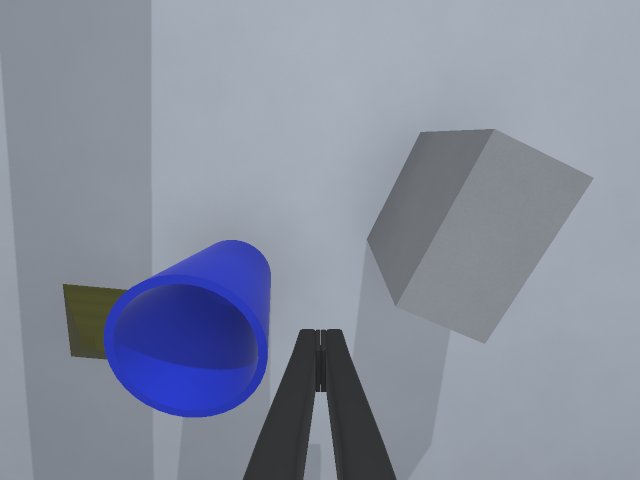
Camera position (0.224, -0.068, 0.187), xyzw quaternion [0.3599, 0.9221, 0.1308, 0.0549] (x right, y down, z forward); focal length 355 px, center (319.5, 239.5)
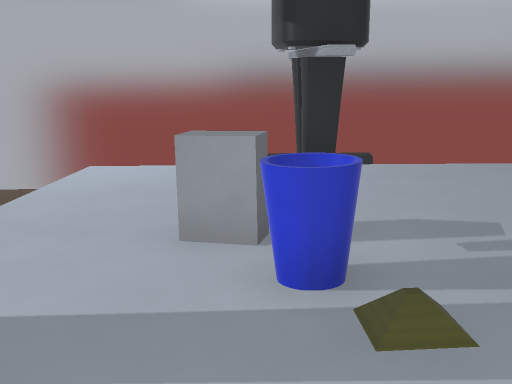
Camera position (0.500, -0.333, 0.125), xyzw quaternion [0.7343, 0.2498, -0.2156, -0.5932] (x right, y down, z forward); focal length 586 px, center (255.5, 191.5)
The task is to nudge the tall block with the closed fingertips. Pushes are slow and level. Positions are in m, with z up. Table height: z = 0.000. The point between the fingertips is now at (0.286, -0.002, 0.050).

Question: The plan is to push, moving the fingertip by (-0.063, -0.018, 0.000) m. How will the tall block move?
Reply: It slides, and turns clockwise by about 25° (seen from above).

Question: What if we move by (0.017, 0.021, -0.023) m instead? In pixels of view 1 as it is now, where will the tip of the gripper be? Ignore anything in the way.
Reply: (324, 370)

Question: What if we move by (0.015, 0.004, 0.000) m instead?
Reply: (302, 375)
